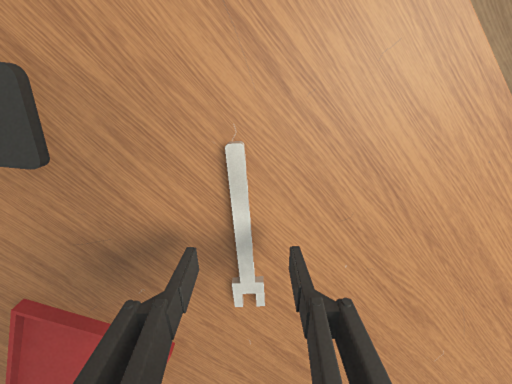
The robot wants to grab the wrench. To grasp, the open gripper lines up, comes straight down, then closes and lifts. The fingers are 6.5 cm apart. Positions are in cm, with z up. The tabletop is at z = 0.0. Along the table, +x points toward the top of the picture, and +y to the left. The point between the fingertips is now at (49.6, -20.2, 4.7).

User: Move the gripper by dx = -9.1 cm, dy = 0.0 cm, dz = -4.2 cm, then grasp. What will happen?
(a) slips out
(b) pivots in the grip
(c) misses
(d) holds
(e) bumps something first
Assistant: d

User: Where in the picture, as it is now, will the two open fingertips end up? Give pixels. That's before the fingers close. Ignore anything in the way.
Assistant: (216, 302) and (278, 301)

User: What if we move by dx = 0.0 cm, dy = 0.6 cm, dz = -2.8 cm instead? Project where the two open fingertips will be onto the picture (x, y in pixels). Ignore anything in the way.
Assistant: (199, 235) and (278, 235)

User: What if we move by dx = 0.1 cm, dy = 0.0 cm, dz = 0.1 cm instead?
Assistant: (197, 258) and (289, 257)

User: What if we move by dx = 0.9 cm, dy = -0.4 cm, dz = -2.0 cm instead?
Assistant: (207, 232) and (291, 231)

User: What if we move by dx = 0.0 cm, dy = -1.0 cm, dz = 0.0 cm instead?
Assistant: (211, 258) and (302, 257)

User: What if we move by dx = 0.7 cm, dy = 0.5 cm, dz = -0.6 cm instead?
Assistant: (191, 245) and (281, 244)

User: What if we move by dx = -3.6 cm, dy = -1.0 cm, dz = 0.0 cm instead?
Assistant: (215, 296) and (299, 295)

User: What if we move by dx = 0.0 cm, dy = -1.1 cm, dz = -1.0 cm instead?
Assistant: (215, 249) and (302, 249)
